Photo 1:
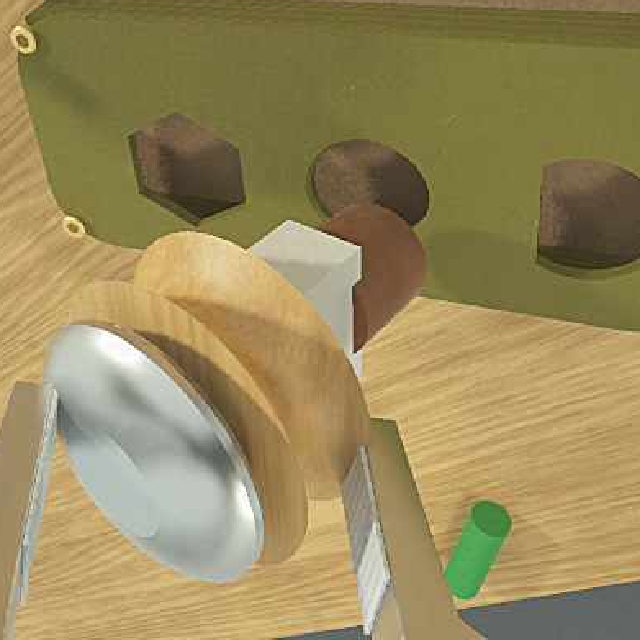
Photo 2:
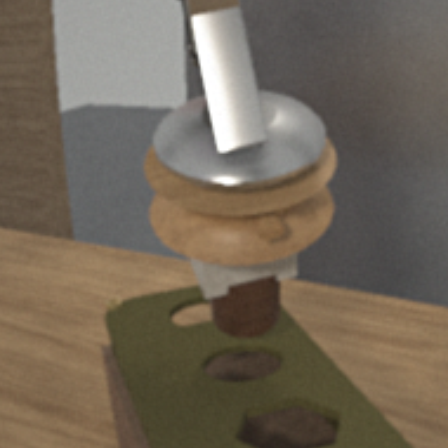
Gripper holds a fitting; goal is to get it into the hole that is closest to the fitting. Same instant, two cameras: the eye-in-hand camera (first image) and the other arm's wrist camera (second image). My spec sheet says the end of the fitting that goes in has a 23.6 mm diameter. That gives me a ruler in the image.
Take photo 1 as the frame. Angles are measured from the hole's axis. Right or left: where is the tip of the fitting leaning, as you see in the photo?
right
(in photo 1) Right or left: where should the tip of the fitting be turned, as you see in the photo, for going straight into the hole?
left
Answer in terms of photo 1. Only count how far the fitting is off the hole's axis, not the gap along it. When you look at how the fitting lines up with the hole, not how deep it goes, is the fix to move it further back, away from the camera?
No
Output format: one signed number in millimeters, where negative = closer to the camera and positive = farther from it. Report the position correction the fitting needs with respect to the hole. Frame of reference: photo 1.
-2
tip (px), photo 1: [380, 251]
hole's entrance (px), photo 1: [367, 194]
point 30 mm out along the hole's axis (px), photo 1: [328, 281]
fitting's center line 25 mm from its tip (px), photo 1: [308, 311]
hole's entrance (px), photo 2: [242, 360]
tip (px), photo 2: [246, 314]
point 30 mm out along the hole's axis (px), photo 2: [236, 277]
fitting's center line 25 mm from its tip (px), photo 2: [243, 257]
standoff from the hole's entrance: 14 mm
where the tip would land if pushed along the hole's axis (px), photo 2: [248, 350]
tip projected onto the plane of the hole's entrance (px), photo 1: [395, 213]
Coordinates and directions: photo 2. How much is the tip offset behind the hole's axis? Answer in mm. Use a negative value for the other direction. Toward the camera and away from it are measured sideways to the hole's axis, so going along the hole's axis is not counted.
+7
